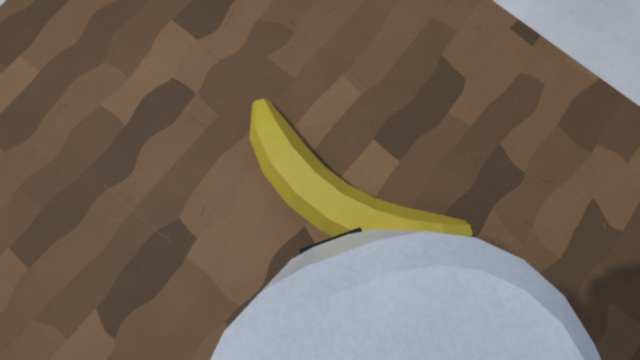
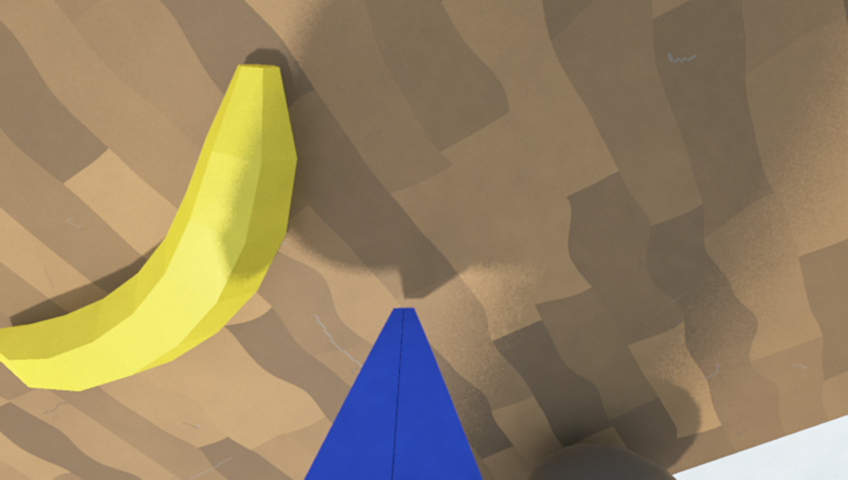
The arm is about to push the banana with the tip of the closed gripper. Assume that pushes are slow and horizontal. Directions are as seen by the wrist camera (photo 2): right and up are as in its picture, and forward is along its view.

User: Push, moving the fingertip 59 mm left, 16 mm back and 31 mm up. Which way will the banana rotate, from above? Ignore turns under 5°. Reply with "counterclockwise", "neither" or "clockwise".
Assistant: counterclockwise
